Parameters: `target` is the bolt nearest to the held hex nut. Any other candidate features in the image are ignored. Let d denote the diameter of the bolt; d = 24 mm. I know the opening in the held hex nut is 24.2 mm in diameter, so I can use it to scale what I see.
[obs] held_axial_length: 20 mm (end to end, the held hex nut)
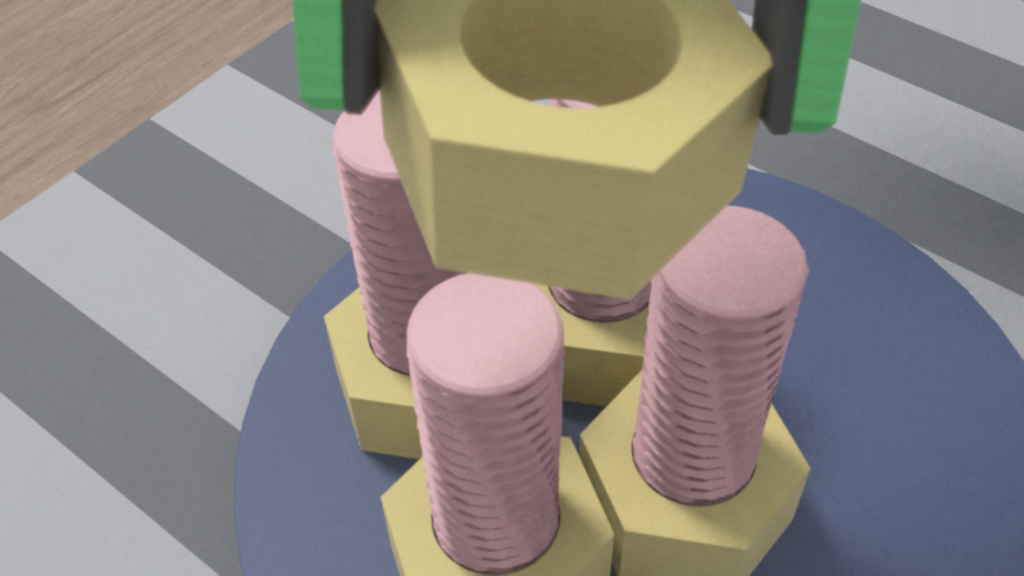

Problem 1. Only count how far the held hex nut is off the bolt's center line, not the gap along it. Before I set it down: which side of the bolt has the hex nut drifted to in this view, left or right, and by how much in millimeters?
Right, 11 millimeters
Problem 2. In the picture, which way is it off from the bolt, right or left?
right
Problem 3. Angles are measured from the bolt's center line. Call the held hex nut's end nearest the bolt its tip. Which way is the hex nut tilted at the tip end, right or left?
Left
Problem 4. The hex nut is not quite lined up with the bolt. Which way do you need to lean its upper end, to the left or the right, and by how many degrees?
To the left, 3°
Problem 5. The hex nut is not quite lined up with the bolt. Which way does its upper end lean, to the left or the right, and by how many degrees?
To the right, 3°
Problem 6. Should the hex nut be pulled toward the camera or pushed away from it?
pushed
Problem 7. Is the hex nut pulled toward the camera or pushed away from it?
pulled
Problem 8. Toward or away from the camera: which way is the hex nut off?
Toward the camera
